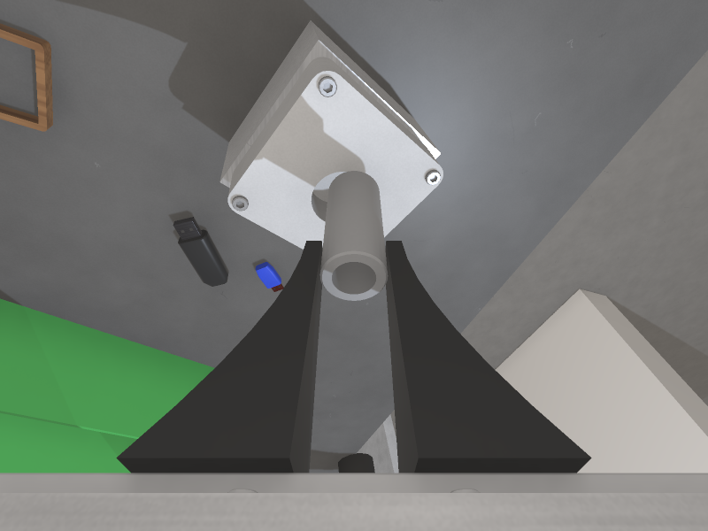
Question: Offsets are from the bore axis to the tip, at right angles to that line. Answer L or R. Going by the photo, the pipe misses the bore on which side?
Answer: R
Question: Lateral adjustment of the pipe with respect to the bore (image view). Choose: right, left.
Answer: Left
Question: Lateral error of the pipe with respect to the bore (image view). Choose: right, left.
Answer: Right
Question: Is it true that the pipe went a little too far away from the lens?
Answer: No
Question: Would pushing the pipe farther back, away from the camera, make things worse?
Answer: No
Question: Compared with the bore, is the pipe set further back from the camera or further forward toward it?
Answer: Further forward
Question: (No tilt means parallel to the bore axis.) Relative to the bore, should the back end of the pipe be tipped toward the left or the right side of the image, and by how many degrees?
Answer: Toward the right side, 9 degrees
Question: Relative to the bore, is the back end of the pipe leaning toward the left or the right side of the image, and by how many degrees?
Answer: Toward the left side, 9 degrees
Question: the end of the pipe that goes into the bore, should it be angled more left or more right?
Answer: left
